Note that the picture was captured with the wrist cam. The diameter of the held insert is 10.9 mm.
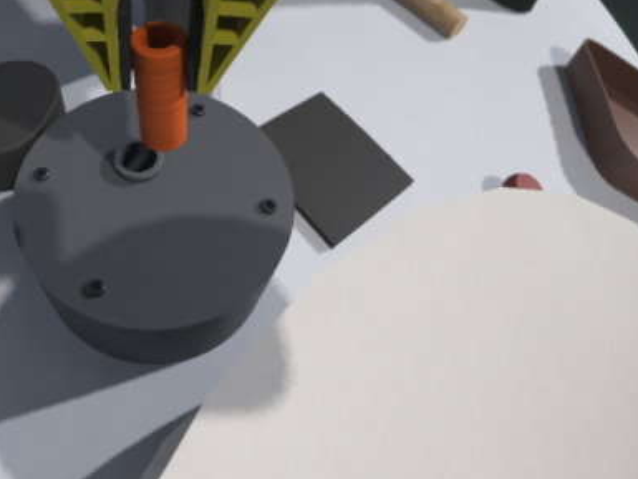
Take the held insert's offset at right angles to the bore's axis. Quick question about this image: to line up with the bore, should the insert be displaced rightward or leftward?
It should be displaced leftward.
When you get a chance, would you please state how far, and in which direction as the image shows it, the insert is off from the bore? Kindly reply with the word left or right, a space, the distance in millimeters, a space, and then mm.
right 6.8 mm
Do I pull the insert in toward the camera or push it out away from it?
Push it out away from the camera, 11.0 mm.
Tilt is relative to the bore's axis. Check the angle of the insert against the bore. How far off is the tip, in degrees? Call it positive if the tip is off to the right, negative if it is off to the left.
+2.0°
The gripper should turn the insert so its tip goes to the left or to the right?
So the tip goes to the left.
